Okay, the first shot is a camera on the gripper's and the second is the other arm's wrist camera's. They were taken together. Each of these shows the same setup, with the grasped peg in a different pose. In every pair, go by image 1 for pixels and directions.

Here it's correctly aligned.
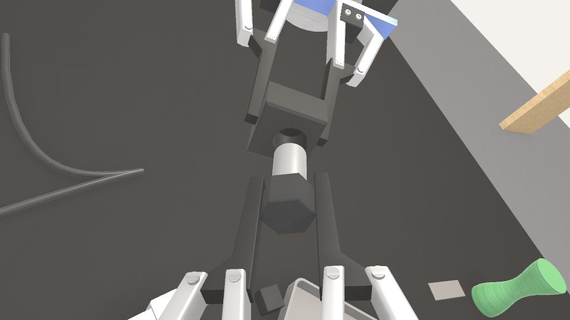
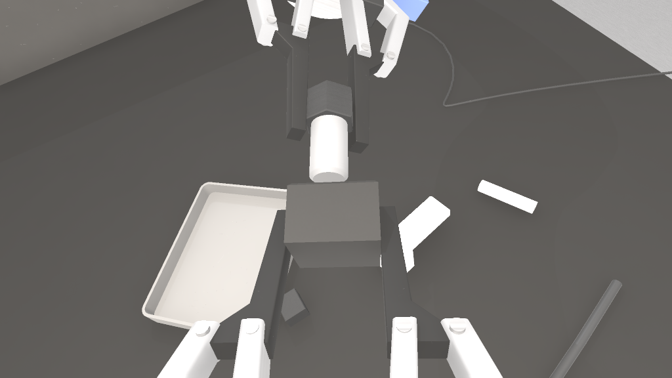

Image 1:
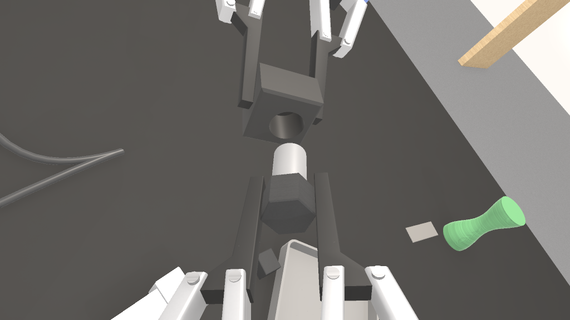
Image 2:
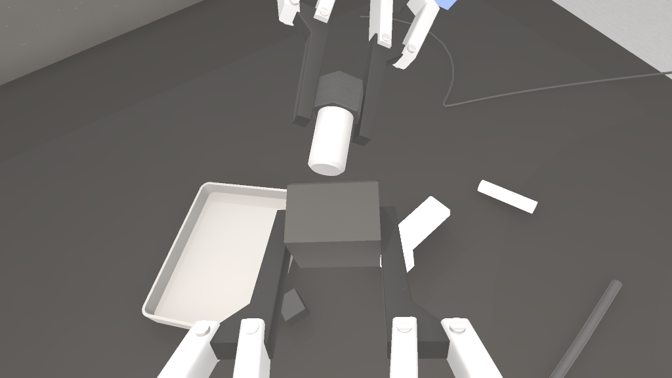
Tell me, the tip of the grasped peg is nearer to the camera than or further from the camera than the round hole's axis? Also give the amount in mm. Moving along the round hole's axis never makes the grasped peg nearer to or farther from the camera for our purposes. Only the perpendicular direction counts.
Further, 4.7 mm
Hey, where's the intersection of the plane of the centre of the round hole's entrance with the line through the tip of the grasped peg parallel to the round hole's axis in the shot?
x=287, y=132
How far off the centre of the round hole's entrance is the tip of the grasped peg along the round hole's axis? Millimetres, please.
17.2 mm

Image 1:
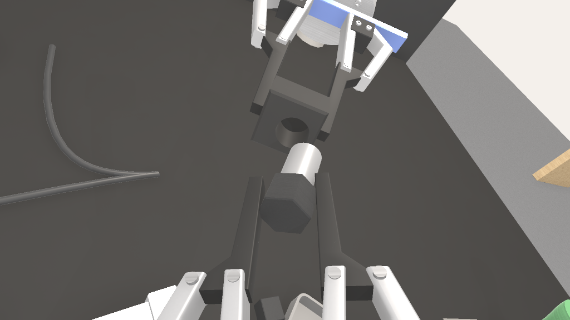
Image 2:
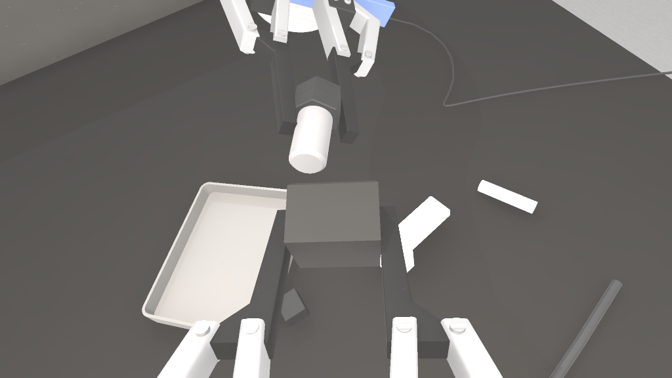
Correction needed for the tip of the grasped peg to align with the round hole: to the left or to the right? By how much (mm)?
Left, 9.5 mm
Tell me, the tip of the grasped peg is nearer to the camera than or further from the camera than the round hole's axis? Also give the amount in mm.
Further, 1.1 mm
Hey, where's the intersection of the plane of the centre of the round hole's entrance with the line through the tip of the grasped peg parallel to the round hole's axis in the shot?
x=308, y=138
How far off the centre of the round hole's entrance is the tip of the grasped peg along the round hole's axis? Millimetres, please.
17.7 mm
